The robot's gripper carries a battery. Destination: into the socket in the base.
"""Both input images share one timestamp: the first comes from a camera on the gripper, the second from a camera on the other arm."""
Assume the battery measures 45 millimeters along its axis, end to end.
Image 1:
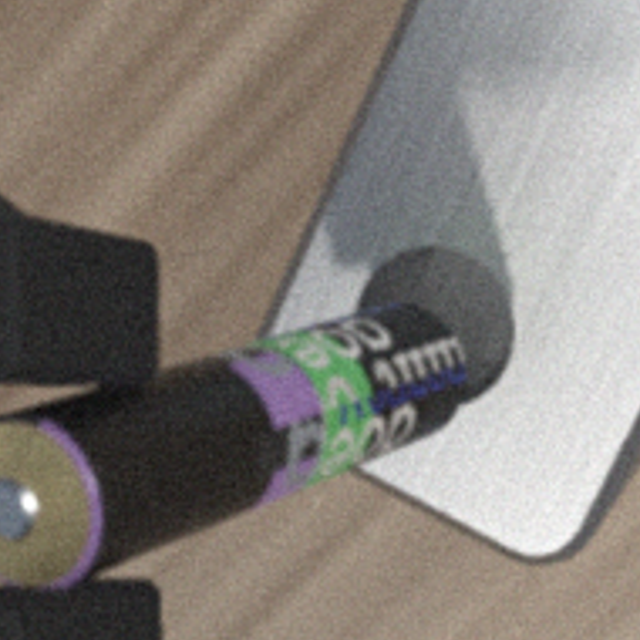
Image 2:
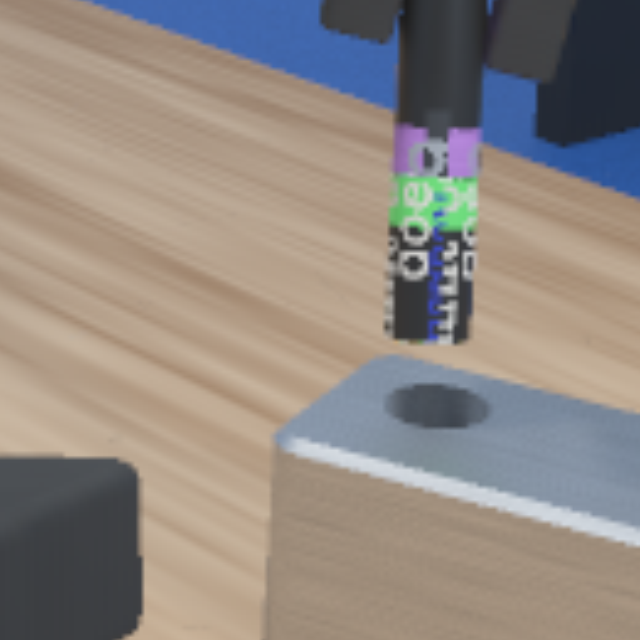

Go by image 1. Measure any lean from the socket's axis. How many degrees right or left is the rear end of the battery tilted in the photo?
15° left.
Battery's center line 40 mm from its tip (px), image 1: [67, 489]
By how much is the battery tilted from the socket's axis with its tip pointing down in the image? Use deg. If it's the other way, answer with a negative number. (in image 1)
-1
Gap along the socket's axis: 8.6 mm
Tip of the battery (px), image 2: [426, 339]
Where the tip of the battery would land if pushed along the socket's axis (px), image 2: [421, 405]
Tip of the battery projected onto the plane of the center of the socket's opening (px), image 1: [435, 351]
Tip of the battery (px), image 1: [407, 370]
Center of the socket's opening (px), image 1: [433, 328]
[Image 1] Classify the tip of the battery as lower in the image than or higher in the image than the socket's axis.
Lower
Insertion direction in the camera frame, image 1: [0.24, -0.19, 0.95]
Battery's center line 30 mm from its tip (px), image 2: [439, 91]
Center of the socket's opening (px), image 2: [436, 406]
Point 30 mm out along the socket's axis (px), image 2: [455, 172]
